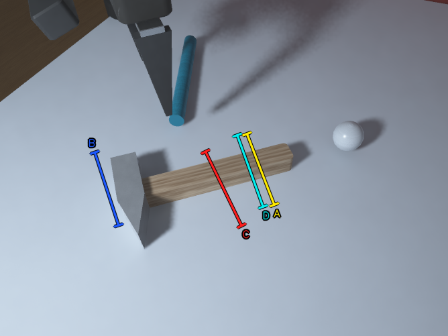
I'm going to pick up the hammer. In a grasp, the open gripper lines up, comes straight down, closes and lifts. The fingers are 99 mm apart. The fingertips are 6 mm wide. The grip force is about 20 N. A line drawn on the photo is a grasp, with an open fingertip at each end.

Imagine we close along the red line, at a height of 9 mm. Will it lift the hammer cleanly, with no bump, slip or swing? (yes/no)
no
